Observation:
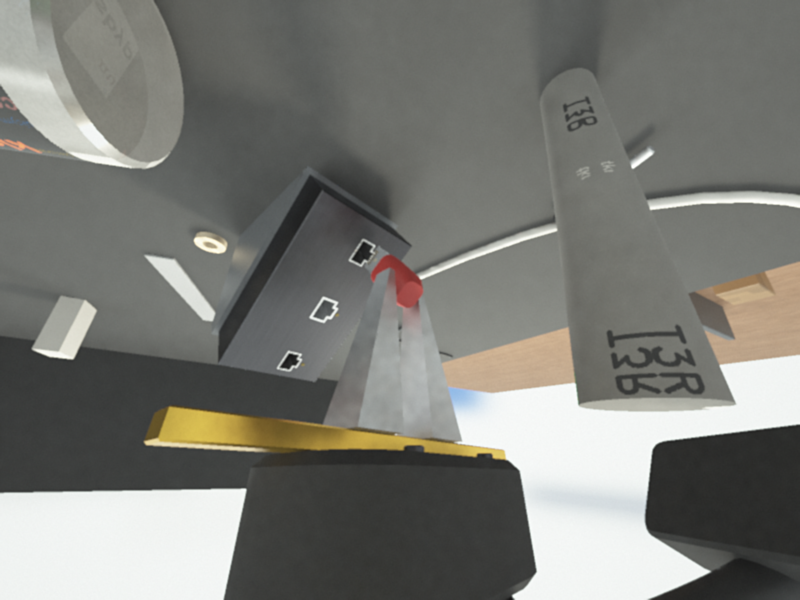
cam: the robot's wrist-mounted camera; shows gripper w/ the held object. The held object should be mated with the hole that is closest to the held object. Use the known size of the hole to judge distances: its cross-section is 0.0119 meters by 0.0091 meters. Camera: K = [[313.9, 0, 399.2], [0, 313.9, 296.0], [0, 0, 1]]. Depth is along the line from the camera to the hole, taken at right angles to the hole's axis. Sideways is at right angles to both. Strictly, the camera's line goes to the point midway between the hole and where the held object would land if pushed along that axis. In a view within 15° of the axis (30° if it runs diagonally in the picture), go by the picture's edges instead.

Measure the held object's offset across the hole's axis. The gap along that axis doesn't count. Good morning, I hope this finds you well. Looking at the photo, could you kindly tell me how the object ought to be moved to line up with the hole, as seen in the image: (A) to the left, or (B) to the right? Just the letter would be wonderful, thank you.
A

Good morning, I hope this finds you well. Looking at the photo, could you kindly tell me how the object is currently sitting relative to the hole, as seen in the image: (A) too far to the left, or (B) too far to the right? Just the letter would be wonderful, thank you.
B

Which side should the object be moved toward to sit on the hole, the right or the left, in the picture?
left

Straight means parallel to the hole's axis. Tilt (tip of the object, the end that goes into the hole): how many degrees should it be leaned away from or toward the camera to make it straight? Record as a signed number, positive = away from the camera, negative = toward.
-6°

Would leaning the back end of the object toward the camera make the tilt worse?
Yes

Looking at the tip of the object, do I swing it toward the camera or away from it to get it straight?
Toward
